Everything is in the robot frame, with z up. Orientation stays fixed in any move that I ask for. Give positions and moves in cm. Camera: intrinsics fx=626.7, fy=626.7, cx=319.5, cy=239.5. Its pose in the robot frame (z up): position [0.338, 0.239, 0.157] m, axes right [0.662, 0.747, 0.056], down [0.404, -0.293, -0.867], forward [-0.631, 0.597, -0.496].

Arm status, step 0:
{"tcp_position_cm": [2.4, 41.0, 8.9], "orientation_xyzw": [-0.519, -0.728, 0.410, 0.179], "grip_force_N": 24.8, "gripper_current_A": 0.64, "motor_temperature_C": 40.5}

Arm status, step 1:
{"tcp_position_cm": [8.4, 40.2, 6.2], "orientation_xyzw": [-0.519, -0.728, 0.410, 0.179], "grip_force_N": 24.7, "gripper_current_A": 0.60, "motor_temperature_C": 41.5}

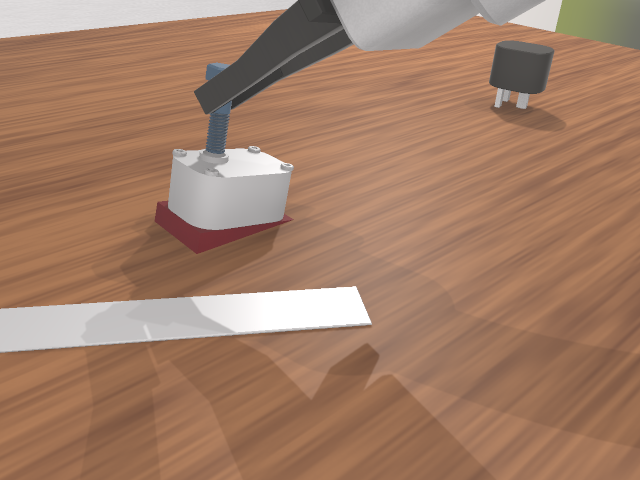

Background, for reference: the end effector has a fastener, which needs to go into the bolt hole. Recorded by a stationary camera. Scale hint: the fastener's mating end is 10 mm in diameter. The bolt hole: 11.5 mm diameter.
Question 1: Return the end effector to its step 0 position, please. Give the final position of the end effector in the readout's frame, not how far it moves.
[2.4, 41.0, 8.9]
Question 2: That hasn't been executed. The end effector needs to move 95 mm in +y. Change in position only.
[0.0, 9.5, 0.0]
